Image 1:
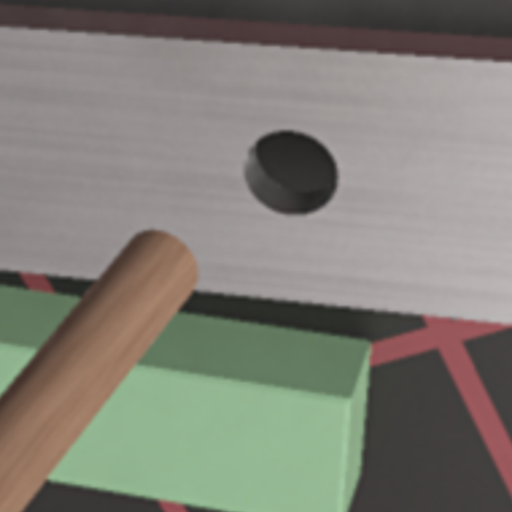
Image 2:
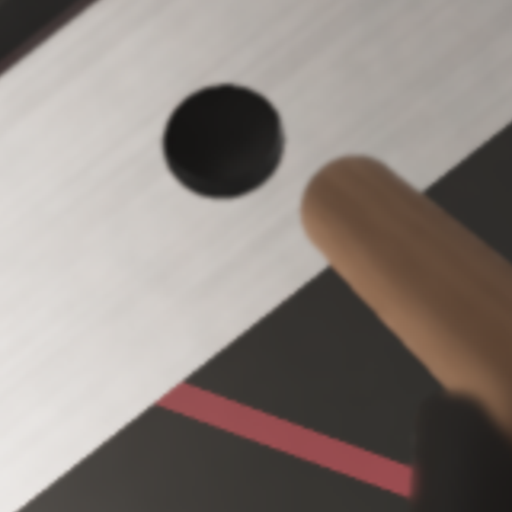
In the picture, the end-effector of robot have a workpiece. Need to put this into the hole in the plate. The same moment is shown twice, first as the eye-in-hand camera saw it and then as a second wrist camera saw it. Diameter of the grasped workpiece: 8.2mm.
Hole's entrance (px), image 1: (290, 173)
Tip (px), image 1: (161, 264)
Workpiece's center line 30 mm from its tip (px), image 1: (23, 436)
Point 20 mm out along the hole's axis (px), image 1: (247, 274)
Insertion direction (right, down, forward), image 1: [0.31, -0.66, 0.68]
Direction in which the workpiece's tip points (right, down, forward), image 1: [0.47, -0.63, 0.62]
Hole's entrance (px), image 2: (224, 142)
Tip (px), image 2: (352, 207)
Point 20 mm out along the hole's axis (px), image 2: (243, 226)
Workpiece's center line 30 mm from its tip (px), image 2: (477, 322)
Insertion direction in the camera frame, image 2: [-0.22, -0.26, 0.94]
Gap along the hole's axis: 24.1 mm
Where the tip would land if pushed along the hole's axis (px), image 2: (316, 109)
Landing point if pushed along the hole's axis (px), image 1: (220, 144)
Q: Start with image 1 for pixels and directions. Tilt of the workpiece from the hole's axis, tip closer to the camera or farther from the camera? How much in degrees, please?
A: Closer, 4.1°
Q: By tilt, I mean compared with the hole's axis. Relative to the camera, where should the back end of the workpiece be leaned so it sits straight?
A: Toward the camera
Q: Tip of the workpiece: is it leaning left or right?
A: Right.
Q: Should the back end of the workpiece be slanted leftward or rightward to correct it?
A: It should be slanted rightward.
